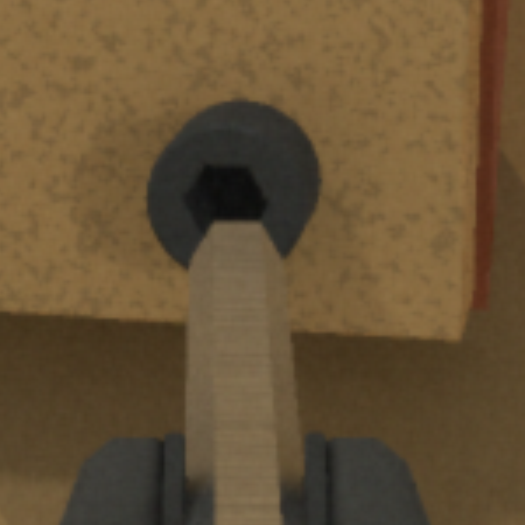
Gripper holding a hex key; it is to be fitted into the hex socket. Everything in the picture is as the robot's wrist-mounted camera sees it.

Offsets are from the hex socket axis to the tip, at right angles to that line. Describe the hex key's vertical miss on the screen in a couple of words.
Too far up

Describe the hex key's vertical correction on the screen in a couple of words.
Move it down

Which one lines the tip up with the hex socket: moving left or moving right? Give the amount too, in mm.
left, 4.5 mm

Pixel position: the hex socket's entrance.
(225, 203)

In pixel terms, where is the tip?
(236, 260)

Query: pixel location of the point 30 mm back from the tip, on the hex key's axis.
(242, 431)

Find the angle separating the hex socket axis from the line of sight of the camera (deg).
17°

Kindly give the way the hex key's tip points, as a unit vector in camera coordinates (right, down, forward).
[-0.01, -0.12, 0.99]

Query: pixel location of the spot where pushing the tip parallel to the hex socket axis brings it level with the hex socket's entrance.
(292, 169)

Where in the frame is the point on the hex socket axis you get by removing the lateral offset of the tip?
(159, 298)
